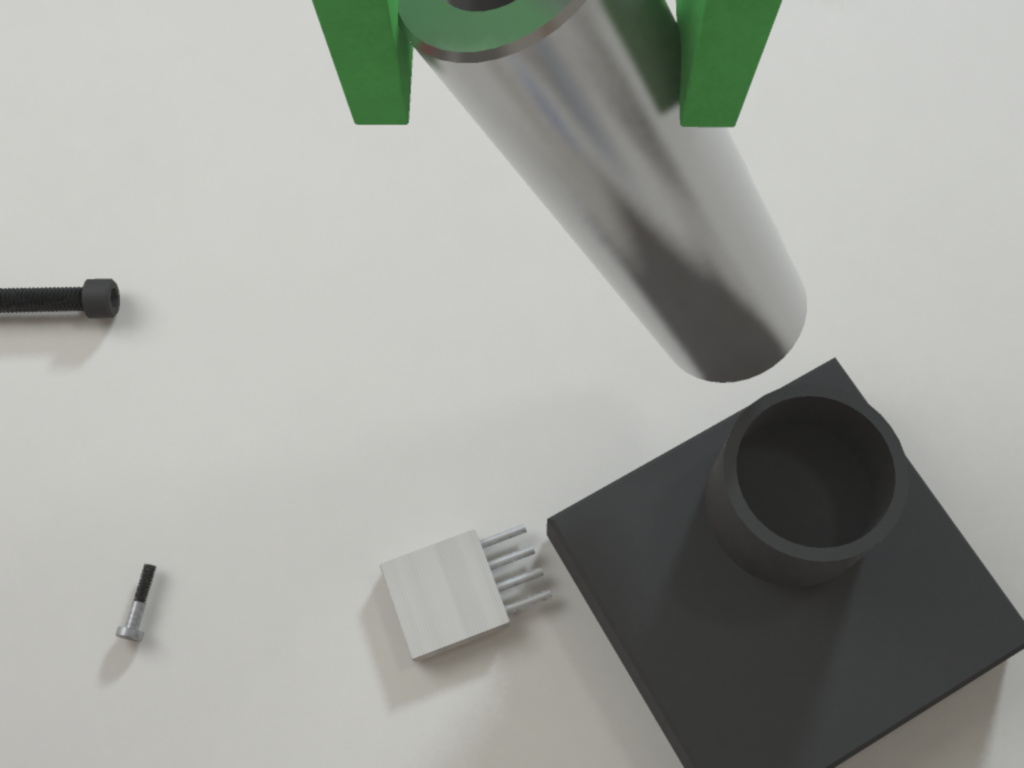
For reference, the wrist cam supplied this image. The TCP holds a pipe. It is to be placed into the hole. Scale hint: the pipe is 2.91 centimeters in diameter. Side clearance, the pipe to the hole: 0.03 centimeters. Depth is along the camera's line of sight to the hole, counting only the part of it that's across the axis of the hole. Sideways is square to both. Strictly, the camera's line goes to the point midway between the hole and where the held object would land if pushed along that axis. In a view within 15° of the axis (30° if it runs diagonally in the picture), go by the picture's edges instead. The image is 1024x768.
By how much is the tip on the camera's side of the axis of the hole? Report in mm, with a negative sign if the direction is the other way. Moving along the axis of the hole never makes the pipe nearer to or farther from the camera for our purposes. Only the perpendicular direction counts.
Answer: -18.4

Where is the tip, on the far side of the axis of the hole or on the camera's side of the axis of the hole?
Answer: Far side

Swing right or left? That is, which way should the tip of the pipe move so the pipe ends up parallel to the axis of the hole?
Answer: Left

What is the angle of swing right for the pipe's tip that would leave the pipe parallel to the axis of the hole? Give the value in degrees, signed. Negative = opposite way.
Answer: -20.4
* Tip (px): (730, 311)
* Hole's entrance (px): (815, 470)
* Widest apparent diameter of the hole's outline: 162 px
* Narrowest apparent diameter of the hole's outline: 147 px
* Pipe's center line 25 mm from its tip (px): (694, 255)
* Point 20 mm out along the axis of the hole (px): (841, 437)
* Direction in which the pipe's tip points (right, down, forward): [0.41, 0.34, 0.85]
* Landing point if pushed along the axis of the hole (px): (726, 323)
